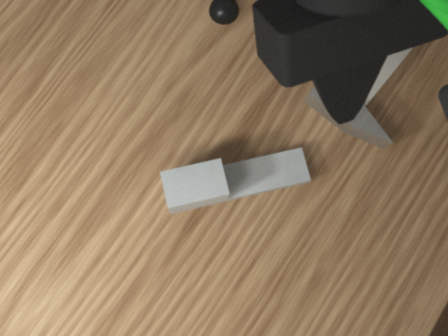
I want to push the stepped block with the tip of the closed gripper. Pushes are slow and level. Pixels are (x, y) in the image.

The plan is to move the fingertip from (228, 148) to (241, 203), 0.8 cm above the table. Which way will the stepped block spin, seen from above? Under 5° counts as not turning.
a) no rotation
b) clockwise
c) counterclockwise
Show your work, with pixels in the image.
In the image, it goes mostly down.
The center of mass is at (216, 183).
The push's line passes right of the center of mass.
Pushing down, right of the center of mass, turns it clockwise.
Answer: b
